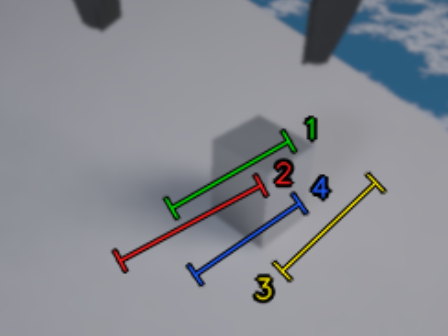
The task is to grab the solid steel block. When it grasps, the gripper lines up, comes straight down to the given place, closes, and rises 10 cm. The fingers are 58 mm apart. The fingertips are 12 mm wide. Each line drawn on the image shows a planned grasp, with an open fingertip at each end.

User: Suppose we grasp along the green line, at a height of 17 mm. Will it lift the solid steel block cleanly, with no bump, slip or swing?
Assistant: Yes
